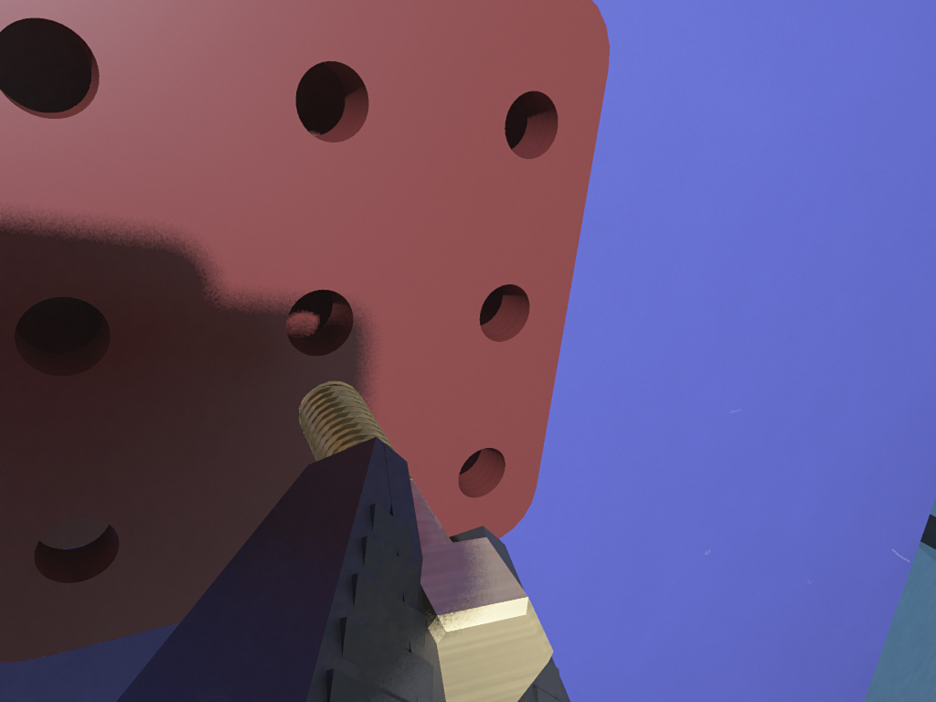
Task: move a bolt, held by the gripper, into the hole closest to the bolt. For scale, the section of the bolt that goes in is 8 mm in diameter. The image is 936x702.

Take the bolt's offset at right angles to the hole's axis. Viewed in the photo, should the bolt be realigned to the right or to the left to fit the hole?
Right
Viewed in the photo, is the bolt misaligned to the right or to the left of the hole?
Left
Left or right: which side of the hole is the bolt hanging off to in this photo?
left
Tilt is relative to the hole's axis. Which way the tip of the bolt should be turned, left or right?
It should be turned to the left.
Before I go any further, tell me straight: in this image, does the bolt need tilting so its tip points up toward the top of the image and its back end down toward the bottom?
No
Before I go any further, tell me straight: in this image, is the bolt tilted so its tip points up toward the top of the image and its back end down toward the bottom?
Yes
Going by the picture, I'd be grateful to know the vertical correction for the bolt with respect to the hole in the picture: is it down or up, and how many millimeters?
Up, 6 mm
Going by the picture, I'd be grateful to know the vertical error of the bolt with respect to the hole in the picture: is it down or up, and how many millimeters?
Down, 6 mm
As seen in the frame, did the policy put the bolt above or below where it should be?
Below
